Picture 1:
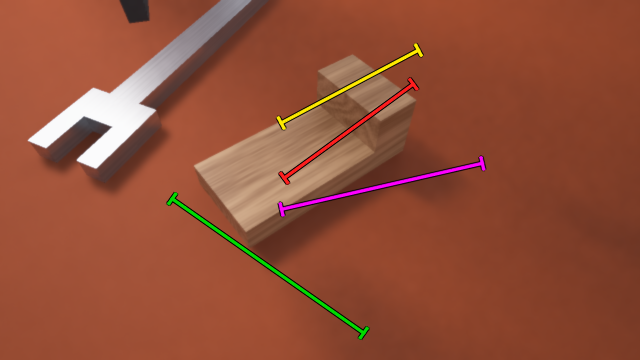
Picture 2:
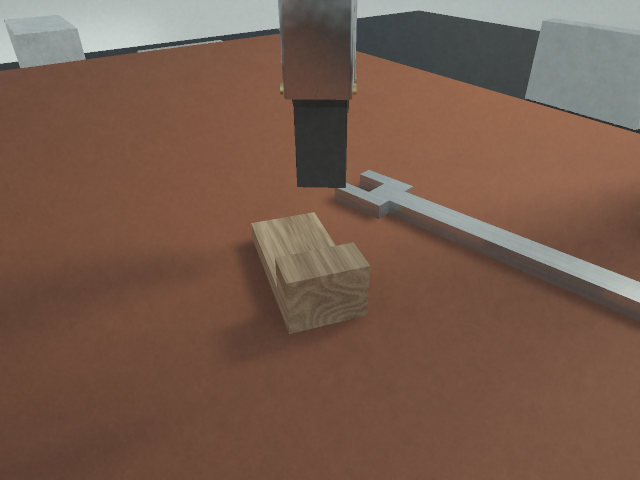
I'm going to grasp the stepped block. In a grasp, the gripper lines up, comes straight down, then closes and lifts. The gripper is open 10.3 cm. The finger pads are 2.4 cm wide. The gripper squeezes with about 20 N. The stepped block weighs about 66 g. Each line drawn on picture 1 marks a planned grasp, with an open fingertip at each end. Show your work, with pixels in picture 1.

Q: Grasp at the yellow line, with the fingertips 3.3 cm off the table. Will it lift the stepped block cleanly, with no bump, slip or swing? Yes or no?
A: Open fingertips: (281, 122) and (418, 50)
Way in: clear.
The fingers overlap it by 0.5 cm from their tips.
Width at the pads: 2.5 cm
Once gripped, the pads press on it head-on.
Weight: about 66 g
Center of mass: (320, 142), 3.1 cm horizontally from the middle of where it's gripped
The pads can hold that.
Answer: Yes
